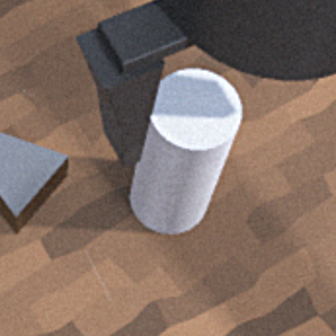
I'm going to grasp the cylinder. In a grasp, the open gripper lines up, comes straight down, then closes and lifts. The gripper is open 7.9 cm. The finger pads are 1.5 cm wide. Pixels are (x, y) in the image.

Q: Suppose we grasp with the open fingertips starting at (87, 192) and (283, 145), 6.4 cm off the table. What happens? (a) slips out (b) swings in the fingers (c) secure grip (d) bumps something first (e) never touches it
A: a
